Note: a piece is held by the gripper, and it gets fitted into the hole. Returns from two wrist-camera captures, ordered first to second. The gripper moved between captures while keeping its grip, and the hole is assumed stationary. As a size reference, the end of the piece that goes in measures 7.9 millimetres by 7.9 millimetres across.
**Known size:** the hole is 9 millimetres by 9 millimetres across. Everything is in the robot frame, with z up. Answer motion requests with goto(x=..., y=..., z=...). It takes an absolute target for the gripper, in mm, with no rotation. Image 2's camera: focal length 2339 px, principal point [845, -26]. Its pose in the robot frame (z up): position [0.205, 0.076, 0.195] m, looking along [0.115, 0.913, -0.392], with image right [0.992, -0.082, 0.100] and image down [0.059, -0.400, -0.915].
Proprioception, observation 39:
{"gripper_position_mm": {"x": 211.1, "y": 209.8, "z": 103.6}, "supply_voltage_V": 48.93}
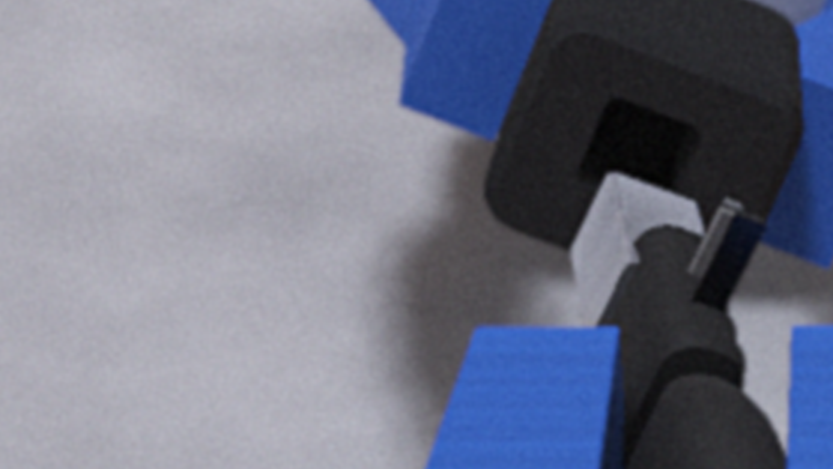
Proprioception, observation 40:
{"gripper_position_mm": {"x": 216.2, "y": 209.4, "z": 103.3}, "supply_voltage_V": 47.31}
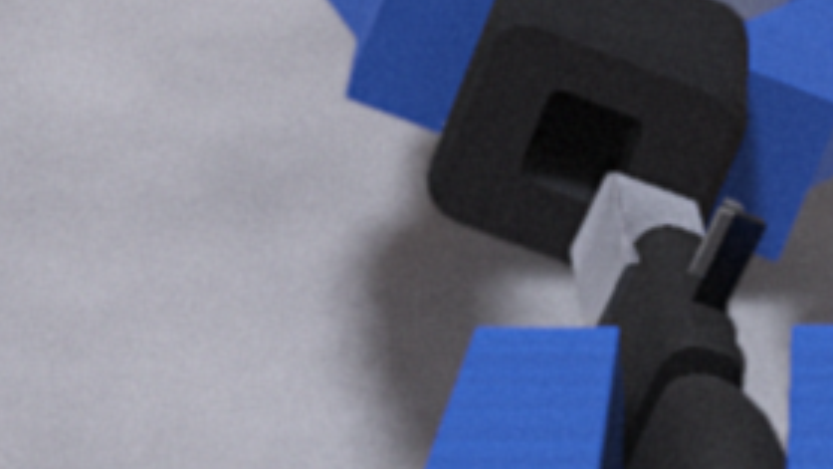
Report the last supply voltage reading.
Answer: 47.31 V

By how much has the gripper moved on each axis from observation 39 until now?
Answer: {"x": 5.1, "y": -0.4, "z": -0.3}

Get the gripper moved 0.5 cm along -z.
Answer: goto(x=216.2, y=209.4, z=98.3)
